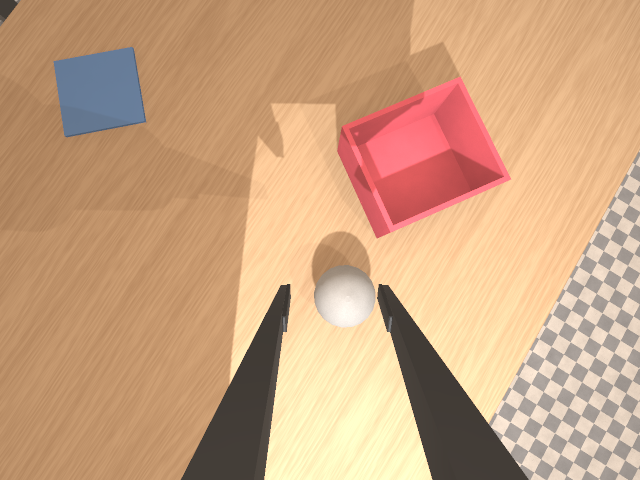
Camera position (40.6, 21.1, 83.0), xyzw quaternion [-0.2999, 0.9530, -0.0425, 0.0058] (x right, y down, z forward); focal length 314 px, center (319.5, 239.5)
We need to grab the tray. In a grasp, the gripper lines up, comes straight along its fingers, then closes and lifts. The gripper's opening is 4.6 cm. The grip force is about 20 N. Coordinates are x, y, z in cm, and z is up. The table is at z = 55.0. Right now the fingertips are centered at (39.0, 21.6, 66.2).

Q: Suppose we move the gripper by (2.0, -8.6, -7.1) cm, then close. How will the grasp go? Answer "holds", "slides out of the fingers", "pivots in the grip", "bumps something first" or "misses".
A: holds
